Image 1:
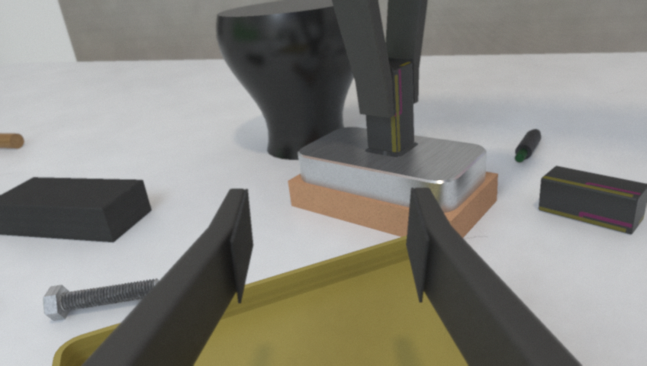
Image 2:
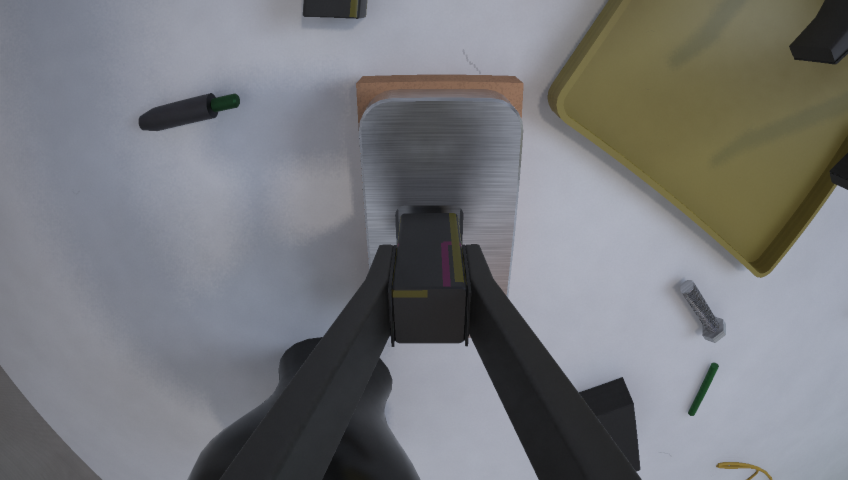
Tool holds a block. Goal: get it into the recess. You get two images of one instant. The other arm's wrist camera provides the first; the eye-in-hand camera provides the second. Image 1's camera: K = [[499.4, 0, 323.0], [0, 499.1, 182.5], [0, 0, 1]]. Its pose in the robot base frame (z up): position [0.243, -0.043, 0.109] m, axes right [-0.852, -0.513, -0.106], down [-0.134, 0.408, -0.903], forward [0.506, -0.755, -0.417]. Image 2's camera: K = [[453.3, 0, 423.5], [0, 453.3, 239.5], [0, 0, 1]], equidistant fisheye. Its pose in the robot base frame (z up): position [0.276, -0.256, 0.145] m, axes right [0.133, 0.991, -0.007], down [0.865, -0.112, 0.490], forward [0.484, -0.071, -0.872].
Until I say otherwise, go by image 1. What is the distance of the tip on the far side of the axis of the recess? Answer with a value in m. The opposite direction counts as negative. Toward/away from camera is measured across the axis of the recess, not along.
0.0001
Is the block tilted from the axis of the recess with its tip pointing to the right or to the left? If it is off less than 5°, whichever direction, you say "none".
none
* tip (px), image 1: [391, 144]
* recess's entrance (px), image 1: [391, 147]
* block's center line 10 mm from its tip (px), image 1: [390, 126]
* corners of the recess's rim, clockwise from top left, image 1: [362, 151], [384, 137], [420, 143], [399, 157]
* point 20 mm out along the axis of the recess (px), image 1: [389, 110]
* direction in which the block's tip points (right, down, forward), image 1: [0.10, 0.90, 0.42]
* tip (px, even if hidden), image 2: [429, 238]
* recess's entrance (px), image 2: [429, 235]
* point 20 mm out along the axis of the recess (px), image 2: [429, 268]
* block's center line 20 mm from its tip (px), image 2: [429, 271]
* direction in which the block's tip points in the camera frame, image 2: [0.01, -0.49, 0.87]
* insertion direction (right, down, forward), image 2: [0.01, -0.49, 0.87]
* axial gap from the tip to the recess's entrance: 0.0013 m
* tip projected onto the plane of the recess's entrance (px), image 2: [429, 236]
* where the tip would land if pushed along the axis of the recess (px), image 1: [391, 147]
